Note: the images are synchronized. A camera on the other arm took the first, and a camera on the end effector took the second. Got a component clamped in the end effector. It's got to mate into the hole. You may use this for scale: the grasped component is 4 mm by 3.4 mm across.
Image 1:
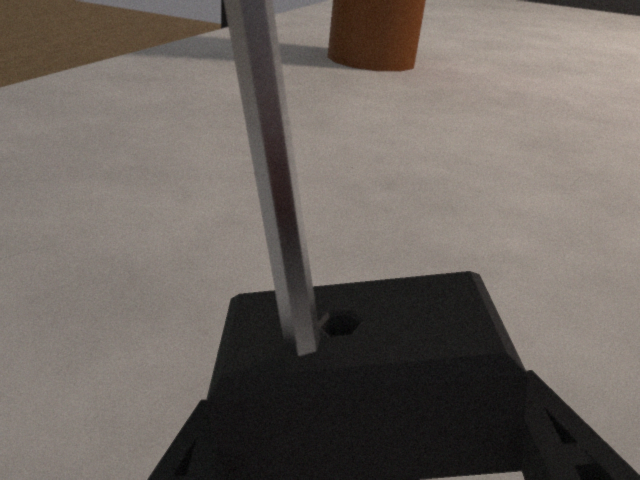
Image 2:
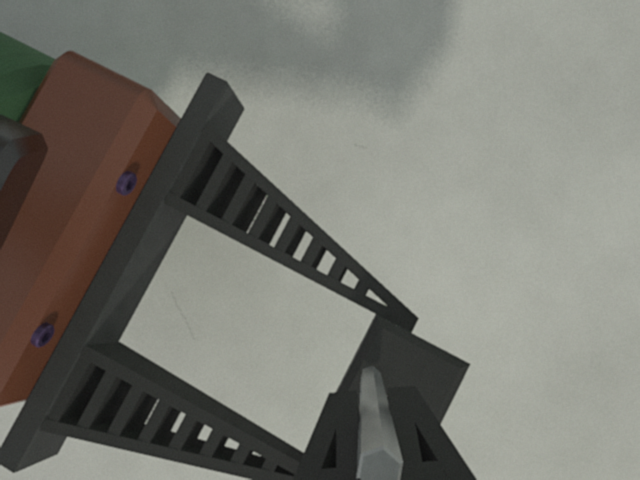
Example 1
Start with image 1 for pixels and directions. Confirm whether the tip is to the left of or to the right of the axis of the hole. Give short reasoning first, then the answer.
Tip at (303, 346), hole at (339, 322)
Gap along the axis ≈ 1.4 mm
Pushed straight in, it lands at (304, 356)
Its miss has a component of 39.1 px left
Scale that way ≈ 8.76 px/mm
Offset = 39.1 / 8.76 = 4.5 mm
Answer: left
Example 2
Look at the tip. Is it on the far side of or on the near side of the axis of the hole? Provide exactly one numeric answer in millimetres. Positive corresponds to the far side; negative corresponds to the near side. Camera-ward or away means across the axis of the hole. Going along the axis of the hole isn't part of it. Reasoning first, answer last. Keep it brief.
Tip at (303, 346), hole at (339, 322)
Gap along the axis ≈ 1.4 mm
Pushed straight in, it lands at (304, 356)
Its miss has a component of 28.5 px to the near side
Scale that way ≈ 5.32 px/mm
Offset = 28.5 / 5.32 = 5.4 mm
Answer: -5.4
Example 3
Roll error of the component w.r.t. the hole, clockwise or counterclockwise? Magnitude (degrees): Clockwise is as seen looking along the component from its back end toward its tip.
17° counterclockwise
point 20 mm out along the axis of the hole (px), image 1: (320, 163)
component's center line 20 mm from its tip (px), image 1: (276, 174)
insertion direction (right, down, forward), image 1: [0.11, 0.88, 0.46]
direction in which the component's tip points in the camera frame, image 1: [0.11, 0.88, 0.46]
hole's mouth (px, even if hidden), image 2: (387, 408)
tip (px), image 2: (370, 375)
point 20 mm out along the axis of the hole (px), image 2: (392, 430)
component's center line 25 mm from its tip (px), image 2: (372, 396)
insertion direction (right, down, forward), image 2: [0.07, 0.11, 0.99]
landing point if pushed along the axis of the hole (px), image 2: (370, 375)
